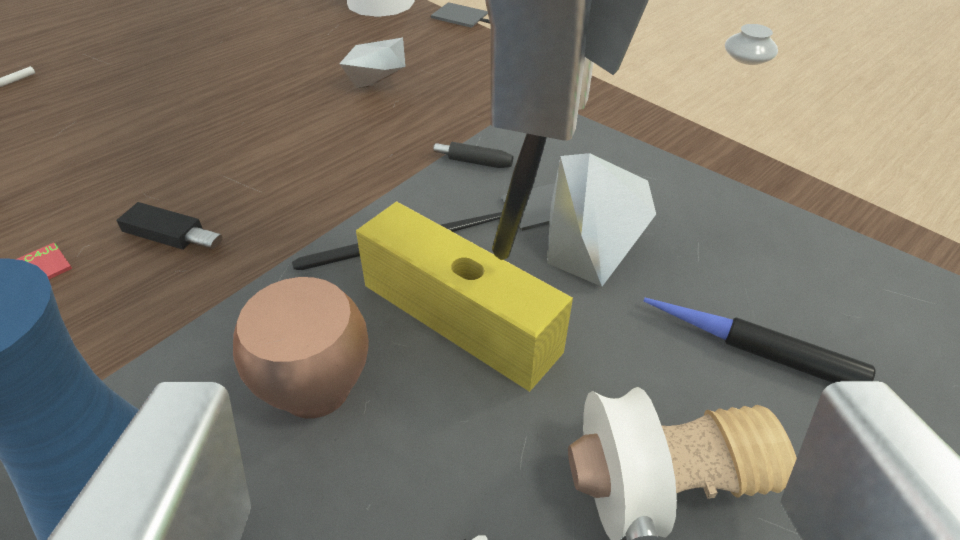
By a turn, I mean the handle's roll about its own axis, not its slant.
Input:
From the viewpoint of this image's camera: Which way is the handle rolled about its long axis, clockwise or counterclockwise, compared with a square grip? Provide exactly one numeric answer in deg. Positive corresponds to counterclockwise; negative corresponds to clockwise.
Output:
-16
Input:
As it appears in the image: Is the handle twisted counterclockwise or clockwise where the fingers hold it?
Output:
Clockwise
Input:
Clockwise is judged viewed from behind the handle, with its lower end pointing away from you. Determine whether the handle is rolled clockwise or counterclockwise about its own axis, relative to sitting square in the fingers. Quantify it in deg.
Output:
Clockwise, 16°
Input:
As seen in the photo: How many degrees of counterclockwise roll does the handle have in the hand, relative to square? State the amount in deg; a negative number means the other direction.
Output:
-16
